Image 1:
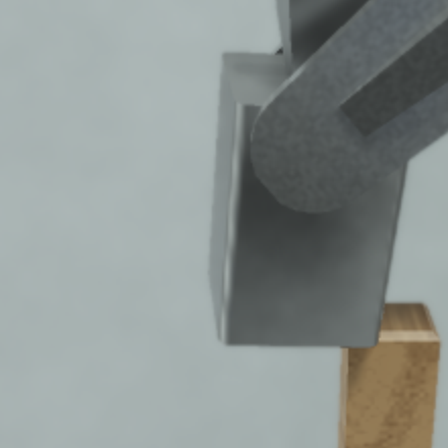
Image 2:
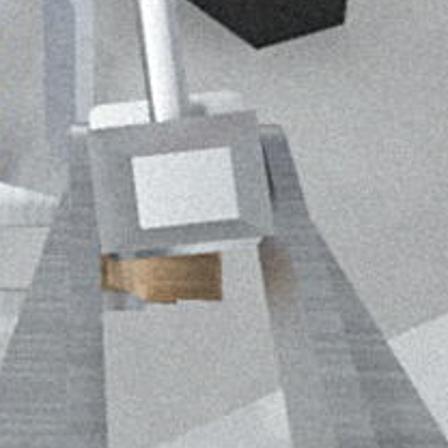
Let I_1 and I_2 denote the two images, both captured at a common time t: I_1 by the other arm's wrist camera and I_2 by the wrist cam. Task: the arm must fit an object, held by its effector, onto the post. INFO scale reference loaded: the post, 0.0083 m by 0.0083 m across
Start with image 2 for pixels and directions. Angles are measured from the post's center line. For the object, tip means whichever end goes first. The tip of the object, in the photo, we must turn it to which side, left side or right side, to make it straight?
left

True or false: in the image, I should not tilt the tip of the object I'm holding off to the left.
False

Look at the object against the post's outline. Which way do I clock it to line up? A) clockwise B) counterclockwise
A

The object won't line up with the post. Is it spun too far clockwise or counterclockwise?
It's spun 6.9° too far counterclockwise.

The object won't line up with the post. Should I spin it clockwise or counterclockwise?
Spin it 6.9° clockwise.

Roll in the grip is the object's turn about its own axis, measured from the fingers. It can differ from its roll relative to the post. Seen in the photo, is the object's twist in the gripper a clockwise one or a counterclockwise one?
It's a counterclockwise twist.

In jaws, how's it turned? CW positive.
-7.1°

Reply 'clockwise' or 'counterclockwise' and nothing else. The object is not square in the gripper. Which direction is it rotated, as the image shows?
counterclockwise

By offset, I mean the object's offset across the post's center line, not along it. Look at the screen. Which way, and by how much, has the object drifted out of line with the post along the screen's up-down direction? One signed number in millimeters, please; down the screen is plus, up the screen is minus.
-9.6 mm

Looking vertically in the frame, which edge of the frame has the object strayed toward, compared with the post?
The top edge

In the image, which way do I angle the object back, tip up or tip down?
Tip down

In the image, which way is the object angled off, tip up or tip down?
Tip up

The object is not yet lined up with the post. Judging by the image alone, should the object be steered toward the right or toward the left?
Toward the right

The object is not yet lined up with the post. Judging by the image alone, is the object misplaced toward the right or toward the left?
Toward the left

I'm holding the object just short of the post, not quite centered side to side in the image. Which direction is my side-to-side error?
Leftward.
